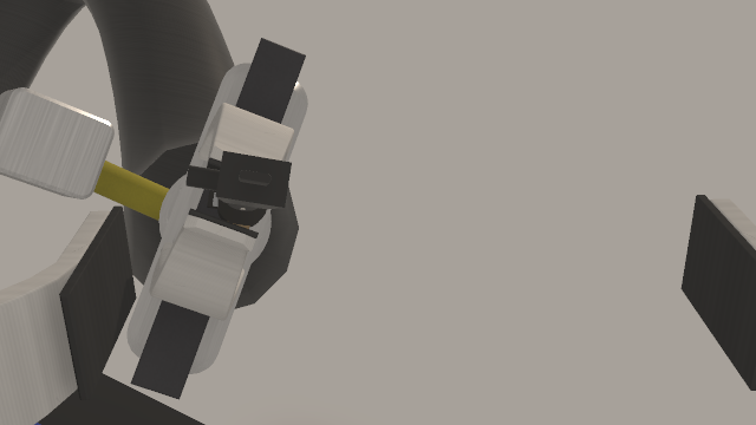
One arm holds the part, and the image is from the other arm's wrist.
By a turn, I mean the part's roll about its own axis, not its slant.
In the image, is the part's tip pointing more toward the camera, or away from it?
toward

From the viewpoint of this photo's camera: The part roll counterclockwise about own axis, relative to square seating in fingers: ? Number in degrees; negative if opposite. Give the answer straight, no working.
11

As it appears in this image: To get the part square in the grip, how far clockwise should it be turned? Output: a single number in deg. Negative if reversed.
11

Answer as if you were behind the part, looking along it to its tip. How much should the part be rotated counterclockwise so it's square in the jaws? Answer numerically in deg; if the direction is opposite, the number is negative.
11
